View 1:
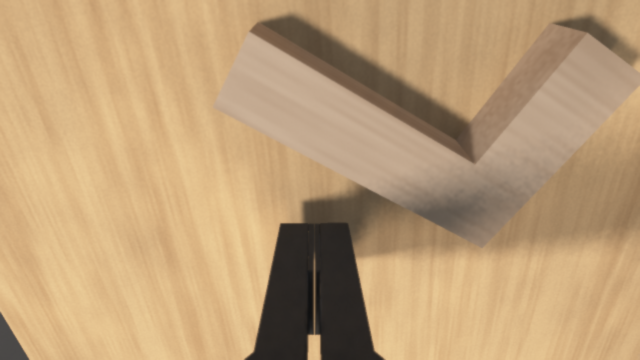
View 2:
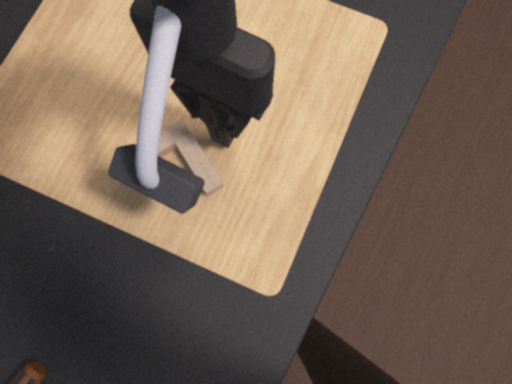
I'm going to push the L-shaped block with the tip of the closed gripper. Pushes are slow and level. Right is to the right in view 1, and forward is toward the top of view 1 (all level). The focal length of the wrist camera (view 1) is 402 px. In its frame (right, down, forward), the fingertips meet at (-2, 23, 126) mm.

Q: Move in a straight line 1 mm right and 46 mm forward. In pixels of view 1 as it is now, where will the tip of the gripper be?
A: (316, 112)

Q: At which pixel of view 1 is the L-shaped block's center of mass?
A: (426, 133)

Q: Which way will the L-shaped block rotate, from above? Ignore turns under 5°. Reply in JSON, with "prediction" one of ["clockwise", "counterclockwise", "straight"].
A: {"prediction": "clockwise"}
